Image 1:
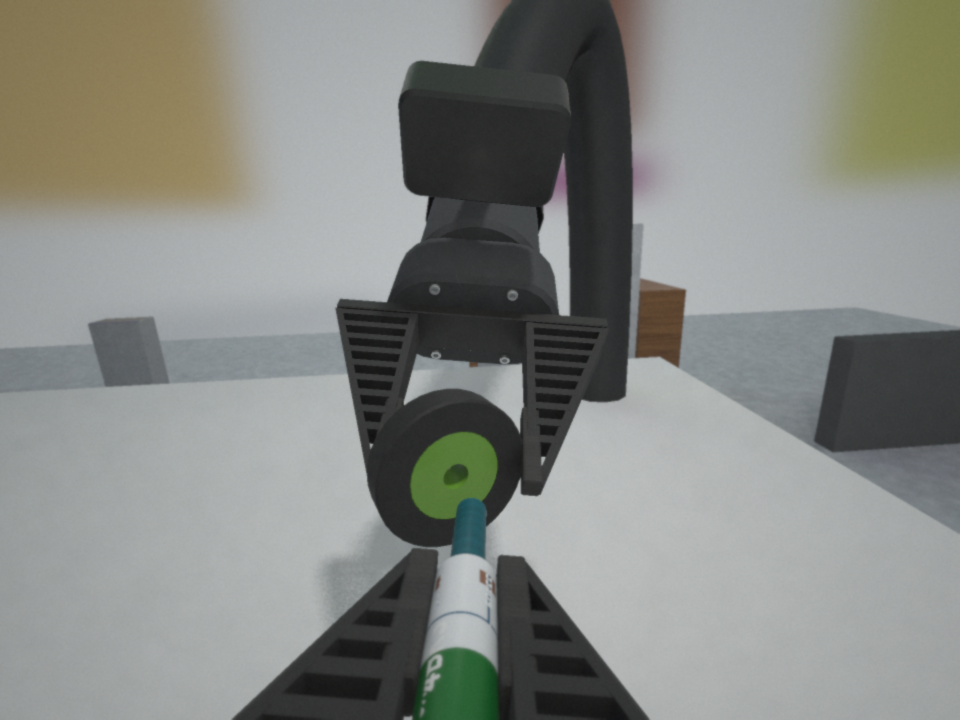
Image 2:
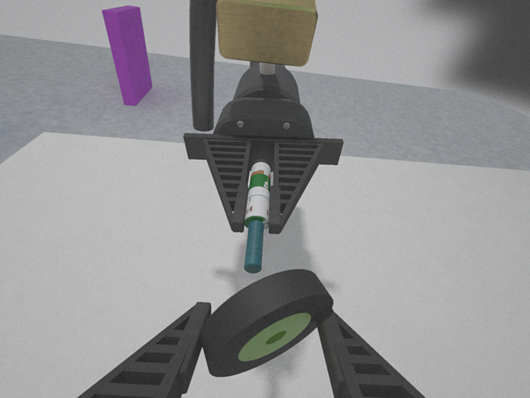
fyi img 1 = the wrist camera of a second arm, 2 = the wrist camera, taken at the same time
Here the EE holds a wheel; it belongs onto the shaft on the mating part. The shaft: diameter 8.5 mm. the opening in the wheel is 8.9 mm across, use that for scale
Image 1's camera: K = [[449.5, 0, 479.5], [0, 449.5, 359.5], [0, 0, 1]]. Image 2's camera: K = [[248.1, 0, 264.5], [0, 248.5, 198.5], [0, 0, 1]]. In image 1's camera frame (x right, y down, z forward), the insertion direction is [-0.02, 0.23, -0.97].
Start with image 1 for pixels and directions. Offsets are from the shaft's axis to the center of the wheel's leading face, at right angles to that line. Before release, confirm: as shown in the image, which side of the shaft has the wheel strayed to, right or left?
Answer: Left

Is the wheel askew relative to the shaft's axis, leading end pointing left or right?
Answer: Right

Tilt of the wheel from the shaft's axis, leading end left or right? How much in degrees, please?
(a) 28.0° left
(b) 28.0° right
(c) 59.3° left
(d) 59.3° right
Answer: b
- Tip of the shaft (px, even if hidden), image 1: (471, 510)
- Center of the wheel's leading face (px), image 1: (456, 476)
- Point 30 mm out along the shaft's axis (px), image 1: (475, 462)
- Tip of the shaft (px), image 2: (252, 269)
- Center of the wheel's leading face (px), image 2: (263, 309)
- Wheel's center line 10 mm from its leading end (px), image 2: (274, 333)
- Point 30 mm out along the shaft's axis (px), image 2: (246, 338)
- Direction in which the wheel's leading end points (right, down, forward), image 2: [-0.43, -0.61, 0.66]
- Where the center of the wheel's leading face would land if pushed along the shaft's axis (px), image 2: (265, 269)
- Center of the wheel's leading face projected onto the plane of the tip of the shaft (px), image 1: (451, 508)
